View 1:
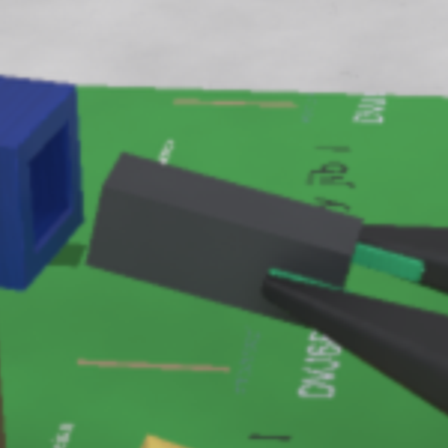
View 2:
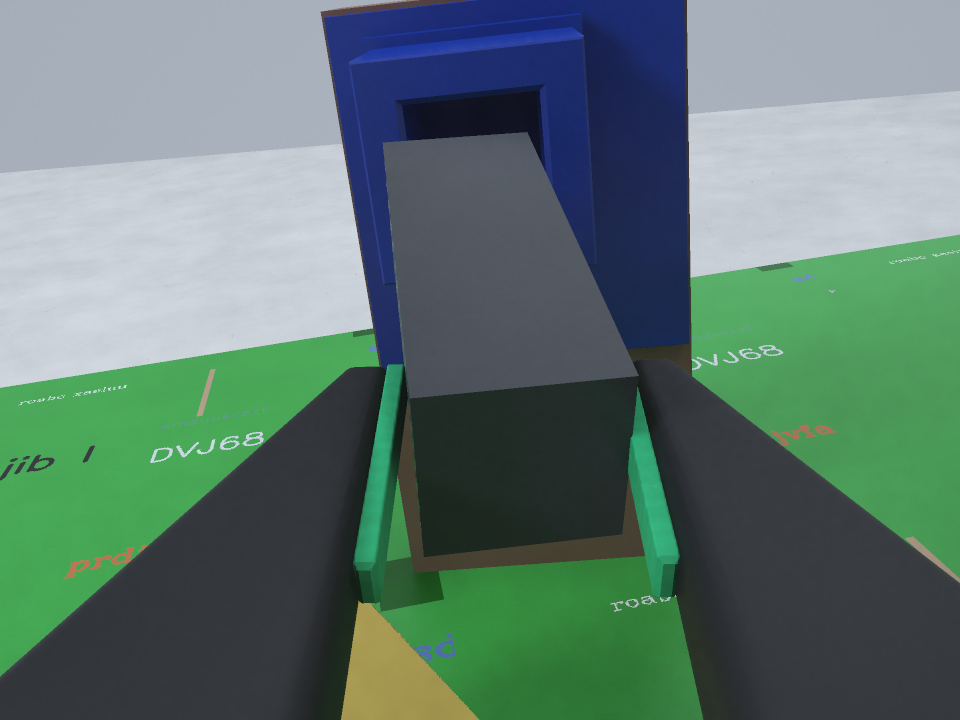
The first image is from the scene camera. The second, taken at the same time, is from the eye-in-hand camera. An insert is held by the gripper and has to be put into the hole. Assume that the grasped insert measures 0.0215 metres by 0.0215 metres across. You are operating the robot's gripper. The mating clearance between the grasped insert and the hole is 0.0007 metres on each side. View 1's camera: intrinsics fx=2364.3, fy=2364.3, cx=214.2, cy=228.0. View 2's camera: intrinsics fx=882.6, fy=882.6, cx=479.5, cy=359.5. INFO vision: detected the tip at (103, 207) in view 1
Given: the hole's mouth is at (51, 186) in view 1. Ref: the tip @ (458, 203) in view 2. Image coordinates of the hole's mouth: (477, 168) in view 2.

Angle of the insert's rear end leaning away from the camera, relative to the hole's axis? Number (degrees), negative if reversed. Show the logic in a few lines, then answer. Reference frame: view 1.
If it were straight, the insert would be seen about 70° from end-on
It's seen about 83° from end-on
Its rear end leans 83 - 70 = 13° away from the camera, so its tip points towards the camera
=> 13
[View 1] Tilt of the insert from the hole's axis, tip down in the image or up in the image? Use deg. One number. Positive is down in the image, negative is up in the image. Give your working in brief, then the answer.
Tip at (103, 207)
50 mm back along its center line: (303, 264)
If it were straight, that would be at (302, 234)
The difference has a component of 29.9 px down in the image
At about 4.23 px/mm, that's 29.9 / 4.23 = 7.1 mm
Its rear end leans asin(7.1 / 50) = 8° that way, so its tip points up in the image
=> -8
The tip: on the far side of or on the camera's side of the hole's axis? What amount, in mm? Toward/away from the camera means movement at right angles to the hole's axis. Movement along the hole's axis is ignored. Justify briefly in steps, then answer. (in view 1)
Tip at (103, 207), hole at (51, 186)
Gap along the axis ≈ 14.5 mm
Pushed straight in, it lands at (47, 200)
Its miss has a component of 2.2 px towards the camera
Scale that way ≈ 1.52 px/mm
Offset = 2.2 / 1.52 = 1.4 mm
=> camera's side, 1.4 mm
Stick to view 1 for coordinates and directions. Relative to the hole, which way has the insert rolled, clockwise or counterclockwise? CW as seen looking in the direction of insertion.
clockwise
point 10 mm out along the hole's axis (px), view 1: (90, 191)
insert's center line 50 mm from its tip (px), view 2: (508, 404)
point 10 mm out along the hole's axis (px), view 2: (475, 180)
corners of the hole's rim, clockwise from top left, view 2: (401, 106), (539, 91), (550, 227), (419, 240)
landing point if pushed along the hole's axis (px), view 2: (462, 183)
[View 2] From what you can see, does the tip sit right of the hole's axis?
no
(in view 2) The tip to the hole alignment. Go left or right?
right
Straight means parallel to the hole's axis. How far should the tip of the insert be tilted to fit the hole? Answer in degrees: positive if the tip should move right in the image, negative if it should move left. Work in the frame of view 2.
+9°
